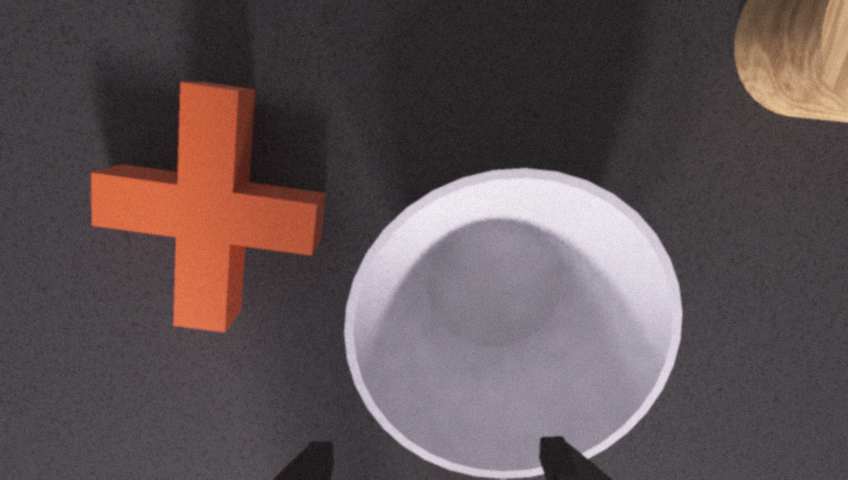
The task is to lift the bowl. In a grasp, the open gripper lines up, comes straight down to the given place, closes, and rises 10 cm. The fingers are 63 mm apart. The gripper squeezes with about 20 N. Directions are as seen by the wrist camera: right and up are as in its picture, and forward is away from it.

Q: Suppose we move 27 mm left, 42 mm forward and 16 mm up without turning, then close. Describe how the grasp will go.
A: The fingers miss it, and close on air.

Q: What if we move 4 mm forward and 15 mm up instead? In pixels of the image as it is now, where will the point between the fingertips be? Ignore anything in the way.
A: (435, 398)
